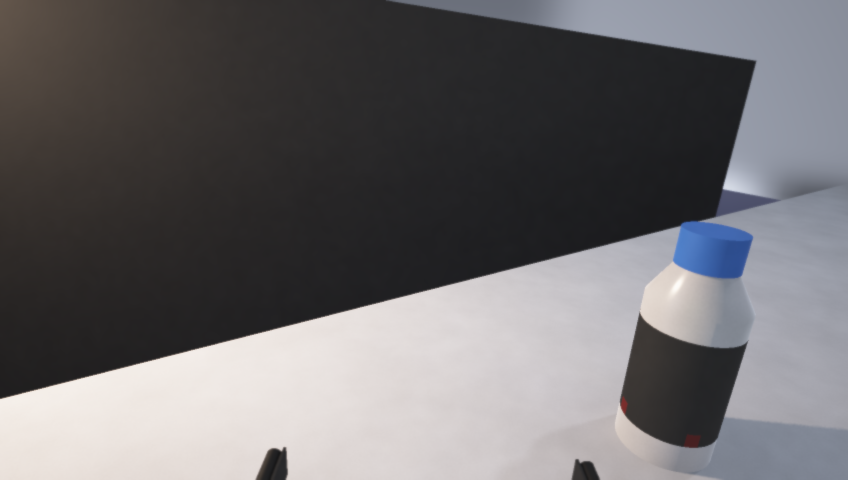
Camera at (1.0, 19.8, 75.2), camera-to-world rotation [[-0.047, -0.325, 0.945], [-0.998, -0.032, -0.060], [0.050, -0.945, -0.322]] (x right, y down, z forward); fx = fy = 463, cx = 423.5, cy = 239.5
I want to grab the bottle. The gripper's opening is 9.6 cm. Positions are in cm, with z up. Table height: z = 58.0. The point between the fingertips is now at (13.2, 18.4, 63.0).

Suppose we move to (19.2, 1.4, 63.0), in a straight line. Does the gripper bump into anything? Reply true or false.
true

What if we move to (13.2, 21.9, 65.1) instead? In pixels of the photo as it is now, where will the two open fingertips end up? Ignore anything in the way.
(172, 406) and (475, 419)

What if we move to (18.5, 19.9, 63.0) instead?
(280, 367) and (497, 376)
